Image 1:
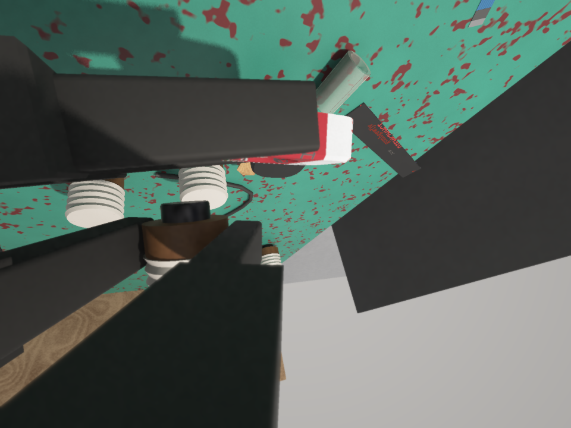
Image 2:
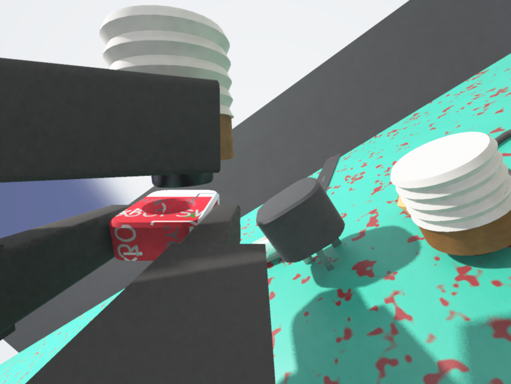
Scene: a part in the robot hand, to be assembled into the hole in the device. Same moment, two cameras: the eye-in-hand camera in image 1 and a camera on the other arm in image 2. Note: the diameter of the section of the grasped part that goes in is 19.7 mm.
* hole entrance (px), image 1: (268, 160)
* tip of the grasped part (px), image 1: (185, 202)
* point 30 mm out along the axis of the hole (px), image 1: (266, 233)
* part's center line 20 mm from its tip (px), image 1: (189, 248)
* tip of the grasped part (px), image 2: (184, 182)
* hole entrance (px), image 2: (169, 205)
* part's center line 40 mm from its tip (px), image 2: (170, 51)
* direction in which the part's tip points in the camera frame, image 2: [0.04, 0.98, 0.20]
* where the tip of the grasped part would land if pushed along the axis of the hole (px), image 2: (188, 233)
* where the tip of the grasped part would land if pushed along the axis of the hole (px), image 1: (184, 158)
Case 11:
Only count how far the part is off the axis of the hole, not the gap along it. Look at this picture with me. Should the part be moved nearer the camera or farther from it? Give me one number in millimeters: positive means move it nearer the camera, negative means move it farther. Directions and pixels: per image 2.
-34.6 mm
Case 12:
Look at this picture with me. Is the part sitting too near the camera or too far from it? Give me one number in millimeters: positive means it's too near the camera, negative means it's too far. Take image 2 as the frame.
+34.6 mm
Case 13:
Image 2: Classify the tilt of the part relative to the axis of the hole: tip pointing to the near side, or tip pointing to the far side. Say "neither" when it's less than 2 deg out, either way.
near side
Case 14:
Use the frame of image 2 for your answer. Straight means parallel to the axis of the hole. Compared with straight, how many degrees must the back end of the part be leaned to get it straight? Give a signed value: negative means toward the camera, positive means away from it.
-5°
